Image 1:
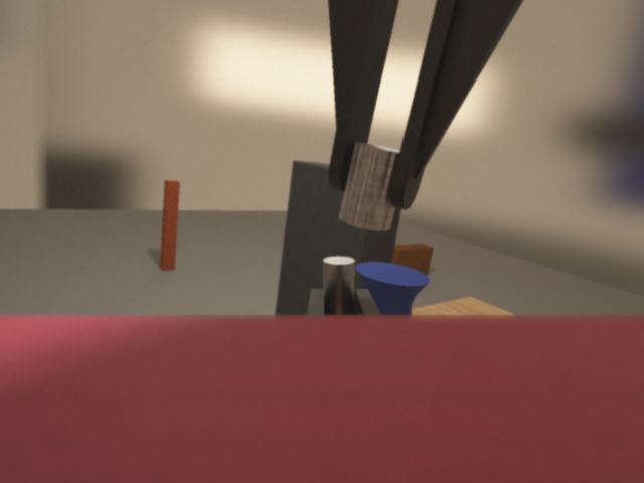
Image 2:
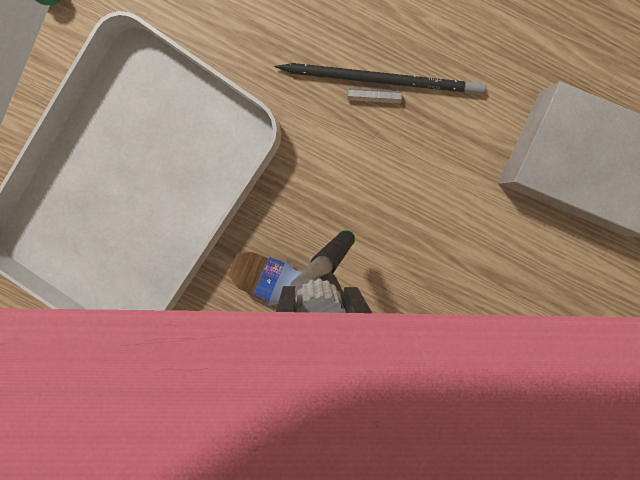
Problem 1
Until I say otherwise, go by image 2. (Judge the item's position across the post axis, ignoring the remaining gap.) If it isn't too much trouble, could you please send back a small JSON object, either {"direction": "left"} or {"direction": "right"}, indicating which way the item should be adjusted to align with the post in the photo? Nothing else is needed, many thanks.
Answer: {"direction": "left"}
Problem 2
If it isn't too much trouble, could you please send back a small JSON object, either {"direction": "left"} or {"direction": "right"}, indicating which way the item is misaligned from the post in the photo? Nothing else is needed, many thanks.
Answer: {"direction": "right"}
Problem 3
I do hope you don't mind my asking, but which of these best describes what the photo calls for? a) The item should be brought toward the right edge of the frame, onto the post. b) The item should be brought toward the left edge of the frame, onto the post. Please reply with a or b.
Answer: b
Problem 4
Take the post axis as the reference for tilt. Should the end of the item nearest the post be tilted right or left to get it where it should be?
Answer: right
